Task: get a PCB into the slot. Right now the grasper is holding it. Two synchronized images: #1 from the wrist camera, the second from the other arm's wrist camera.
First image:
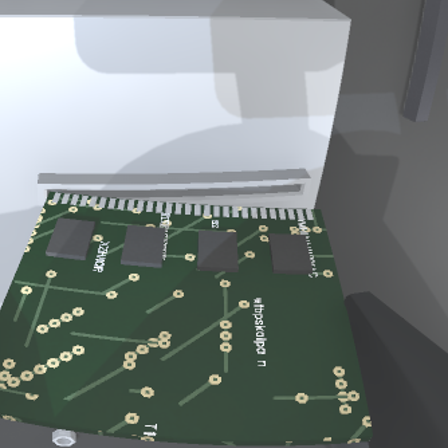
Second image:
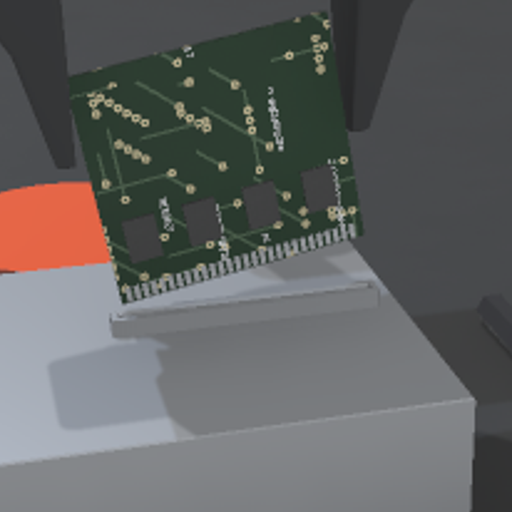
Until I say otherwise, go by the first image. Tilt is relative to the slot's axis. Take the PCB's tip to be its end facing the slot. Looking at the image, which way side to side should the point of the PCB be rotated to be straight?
Left
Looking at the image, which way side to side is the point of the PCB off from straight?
Right
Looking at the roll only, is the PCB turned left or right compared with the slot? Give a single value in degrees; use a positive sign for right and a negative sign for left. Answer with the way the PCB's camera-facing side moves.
-1
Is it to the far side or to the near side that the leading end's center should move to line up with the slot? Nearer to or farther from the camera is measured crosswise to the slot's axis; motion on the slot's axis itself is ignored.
far side
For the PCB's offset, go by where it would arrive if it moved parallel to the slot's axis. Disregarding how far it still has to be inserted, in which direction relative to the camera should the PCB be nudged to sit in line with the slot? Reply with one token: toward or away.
away
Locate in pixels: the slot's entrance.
(178, 194)
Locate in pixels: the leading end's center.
(185, 205)
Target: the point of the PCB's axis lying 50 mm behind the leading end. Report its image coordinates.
(169, 408)
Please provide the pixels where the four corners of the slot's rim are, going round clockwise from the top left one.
(49, 191), (300, 185), (298, 193), (49, 198)
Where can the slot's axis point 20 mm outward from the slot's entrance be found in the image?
(192, 252)
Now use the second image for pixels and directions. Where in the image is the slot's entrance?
(246, 299)
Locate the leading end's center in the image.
(244, 268)
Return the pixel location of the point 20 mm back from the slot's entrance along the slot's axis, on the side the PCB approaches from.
(244, 220)
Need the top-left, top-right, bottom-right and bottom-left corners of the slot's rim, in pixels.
(121, 312), (364, 284), (367, 287), (122, 316)
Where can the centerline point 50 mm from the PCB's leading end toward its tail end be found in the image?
(202, 68)
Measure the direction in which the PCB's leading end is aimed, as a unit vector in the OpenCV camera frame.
[0.18, 0.90, 0.40]
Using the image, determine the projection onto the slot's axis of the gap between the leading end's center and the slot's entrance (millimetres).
7.1 mm
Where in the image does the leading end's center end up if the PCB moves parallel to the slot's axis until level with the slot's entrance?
(245, 296)
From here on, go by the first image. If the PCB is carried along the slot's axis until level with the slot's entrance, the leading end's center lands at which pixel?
(180, 187)
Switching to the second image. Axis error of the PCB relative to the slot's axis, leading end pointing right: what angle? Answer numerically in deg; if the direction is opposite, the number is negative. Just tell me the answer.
10
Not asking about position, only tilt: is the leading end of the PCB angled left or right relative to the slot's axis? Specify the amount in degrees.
right, 10 degrees
